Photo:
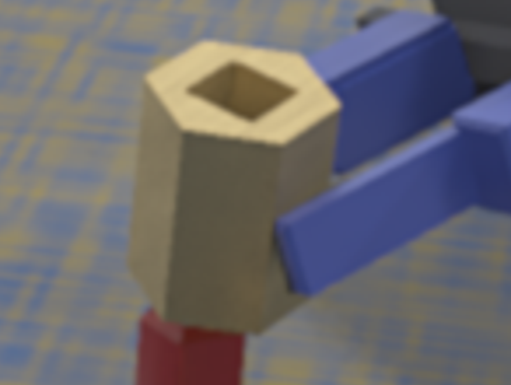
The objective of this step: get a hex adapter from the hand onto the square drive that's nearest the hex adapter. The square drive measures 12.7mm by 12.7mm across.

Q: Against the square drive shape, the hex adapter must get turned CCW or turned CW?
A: CW
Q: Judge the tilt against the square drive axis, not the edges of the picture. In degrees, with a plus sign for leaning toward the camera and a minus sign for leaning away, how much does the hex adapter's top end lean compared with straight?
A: +14°
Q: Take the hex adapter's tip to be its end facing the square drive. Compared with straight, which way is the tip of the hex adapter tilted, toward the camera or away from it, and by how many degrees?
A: Away from the camera, 14°
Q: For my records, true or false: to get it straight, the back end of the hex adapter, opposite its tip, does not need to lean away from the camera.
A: False
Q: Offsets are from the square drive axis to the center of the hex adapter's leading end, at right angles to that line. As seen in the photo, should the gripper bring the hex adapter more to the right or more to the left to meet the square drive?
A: It should bring it more to the left.
